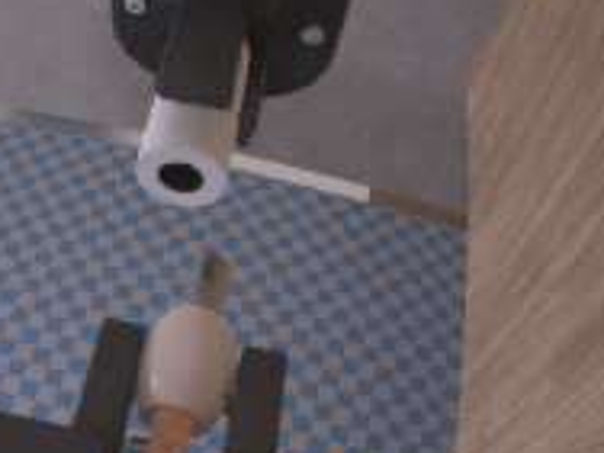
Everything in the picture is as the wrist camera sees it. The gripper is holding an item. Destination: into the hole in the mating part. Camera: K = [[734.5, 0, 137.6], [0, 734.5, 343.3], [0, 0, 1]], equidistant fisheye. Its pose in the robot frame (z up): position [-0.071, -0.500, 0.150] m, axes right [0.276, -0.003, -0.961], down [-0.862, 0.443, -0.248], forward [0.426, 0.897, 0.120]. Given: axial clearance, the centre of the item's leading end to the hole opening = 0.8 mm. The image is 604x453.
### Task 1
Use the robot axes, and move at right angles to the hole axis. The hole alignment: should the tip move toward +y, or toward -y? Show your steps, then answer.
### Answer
Move to the right ≈ -8.0 mm, along [0.07, 0.05, -1.00]
Move further from the camera ≈ -20.8 mm, along [0.00, 1.00, 0.05]
y: -8.0 × 0.05 + -20.8 × 1.0 = -21.2 mm
So: -y
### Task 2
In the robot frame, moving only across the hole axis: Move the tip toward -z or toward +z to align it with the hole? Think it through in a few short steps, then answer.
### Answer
Move to the right ≈ -8.0 mm, along [0.07, 0.05, -1.00]
Move further from the camera ≈ -20.8 mm, along [0.00, 1.00, 0.05]
z: -8.0 × -1.0 + -20.8 × 0.05 = 7.0 mm
So: +z
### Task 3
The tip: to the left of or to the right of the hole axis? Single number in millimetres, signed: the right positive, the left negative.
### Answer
8.0
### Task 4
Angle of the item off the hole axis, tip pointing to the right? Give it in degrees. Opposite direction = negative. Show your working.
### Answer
Tip at (213, 266)
30 mm back along its center line: (173, 419)
If it were straight, that would be at (182, 428)
The difference has a component of 10.1 px to the left
At about 6.56 px/mm, that's 10.1 / 6.56 = 1.5 mm
Its tail end leans asin(1.5 / 30) = 3° that way, so its tip points to the right
So: 3
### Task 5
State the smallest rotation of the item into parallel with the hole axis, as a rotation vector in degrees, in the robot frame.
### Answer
[0, -3, -5]
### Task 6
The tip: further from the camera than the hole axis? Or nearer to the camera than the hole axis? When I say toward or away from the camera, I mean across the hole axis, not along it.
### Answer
Further
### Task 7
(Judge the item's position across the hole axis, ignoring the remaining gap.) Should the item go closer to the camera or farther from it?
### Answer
Closer
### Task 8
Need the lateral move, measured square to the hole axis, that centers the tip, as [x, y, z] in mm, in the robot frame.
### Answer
[-0.5, -21.1, 7.0]
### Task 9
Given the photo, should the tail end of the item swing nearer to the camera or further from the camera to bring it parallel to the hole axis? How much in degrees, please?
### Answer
5° further
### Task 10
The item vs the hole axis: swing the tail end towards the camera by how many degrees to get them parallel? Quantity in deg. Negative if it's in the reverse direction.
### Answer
-5
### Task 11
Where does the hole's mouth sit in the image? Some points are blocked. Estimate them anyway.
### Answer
(180, 177)
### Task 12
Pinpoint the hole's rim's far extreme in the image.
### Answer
(178, 192)
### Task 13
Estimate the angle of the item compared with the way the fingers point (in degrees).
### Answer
5
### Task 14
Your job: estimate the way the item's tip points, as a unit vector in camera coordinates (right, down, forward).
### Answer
[0.25, -0.83, 0.50]
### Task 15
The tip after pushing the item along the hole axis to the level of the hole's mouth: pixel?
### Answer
(214, 262)
